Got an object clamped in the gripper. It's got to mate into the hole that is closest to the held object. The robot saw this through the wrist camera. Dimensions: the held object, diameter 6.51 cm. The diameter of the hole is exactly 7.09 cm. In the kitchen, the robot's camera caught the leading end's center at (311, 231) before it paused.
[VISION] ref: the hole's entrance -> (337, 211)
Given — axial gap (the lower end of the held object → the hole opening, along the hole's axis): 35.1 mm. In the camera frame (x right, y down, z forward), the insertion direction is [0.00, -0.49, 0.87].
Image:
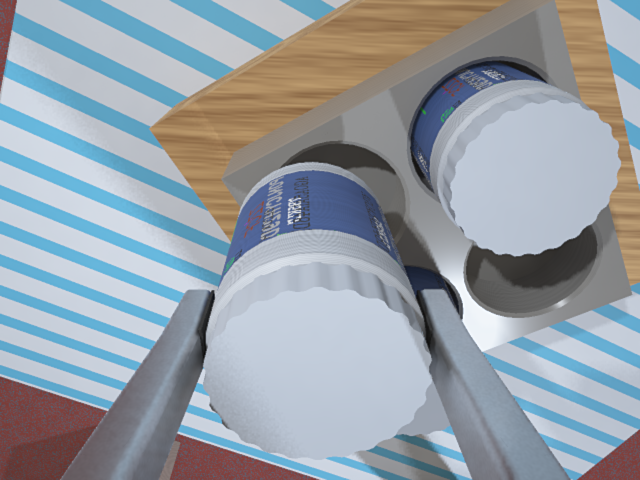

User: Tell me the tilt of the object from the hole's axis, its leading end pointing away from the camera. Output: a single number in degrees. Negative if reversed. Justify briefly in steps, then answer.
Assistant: Leading end at (311, 231)
50 mm back along its center line: (314, 295)
If it were straight, that would be at (309, 297)
The difference has a component of 2.6 px toward the camera
At about 2.34 px/mm, that's 2.6 / 2.34 = 1.1 mm
Its rear end leans asin(1.1 / 50) = 1° that way, so its leading end points away from the camera
=> +1

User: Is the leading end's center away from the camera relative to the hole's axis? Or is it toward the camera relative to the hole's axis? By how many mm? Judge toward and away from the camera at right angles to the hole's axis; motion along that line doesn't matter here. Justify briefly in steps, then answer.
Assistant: Leading end at (311, 231), hole at (337, 211)
Gap along the axis ≈ 35.1 mm
Pushed straight in, it lands at (311, 199)
Its miss has a component of 13.3 px toward the camera
Scale that way ≈ 1.78 px/mm
Offset = 13.3 / 1.78 = 7.5 mm
=> toward, 7.5 mm
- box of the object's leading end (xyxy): [242, 166, 379, 288]
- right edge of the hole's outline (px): (406, 208)
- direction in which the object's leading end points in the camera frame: [-0.03, -0.46, 0.89]
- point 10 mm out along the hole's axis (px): (338, 220)
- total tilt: 2 deg
